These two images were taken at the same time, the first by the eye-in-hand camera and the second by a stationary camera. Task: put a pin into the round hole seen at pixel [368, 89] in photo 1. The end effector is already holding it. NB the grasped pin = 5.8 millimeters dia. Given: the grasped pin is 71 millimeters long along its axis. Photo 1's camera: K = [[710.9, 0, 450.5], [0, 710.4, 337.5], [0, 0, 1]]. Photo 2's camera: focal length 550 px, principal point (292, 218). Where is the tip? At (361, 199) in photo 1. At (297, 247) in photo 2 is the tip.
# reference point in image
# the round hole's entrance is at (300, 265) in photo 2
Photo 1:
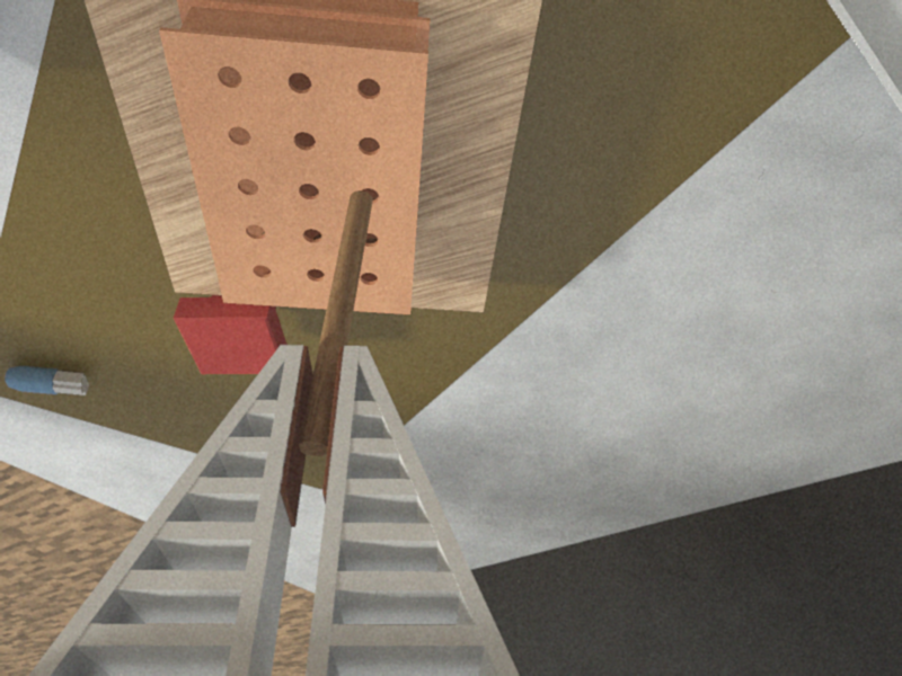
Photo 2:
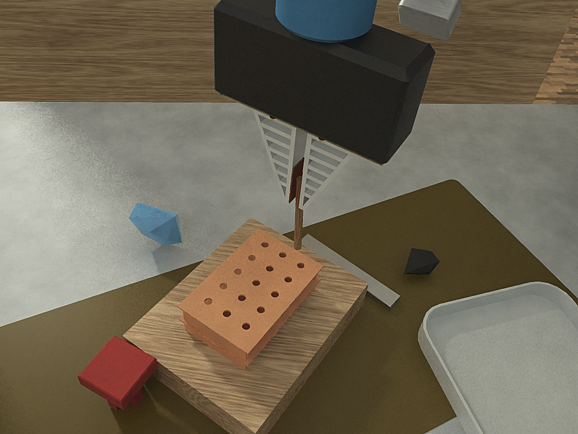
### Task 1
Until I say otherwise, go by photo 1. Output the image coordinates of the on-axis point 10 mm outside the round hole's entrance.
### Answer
(365, 110)
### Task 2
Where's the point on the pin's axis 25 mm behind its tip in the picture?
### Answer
(347, 272)
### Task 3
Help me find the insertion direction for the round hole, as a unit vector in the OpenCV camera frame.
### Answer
[0.01, -0.77, 0.63]
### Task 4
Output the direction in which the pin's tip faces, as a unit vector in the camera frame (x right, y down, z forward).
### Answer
[0.05, -0.79, 0.61]
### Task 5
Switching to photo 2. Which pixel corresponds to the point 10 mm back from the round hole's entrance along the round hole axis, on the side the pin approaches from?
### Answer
(301, 257)
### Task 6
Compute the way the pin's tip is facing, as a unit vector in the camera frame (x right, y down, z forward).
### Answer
[-0.02, 0.69, 0.72]
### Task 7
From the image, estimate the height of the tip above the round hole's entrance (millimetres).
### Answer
32.8
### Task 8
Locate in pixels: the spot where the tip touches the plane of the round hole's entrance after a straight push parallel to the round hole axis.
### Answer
(294, 273)
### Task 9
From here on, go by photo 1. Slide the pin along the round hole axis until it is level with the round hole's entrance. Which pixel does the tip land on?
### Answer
(371, 123)
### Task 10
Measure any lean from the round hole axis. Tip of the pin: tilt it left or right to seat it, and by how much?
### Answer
Left by 2°
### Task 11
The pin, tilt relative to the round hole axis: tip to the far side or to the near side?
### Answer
near side
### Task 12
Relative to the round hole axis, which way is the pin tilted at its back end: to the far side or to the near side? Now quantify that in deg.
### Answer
2 degrees to the far side
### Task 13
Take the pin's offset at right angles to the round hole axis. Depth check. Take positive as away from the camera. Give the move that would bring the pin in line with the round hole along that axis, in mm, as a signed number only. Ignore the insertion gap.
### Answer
-10.4
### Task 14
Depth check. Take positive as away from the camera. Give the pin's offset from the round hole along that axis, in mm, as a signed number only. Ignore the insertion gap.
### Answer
+10.4
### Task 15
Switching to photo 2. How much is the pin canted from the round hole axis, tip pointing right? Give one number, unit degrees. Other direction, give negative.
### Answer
3
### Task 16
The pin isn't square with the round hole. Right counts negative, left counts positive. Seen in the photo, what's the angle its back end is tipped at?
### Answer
3°
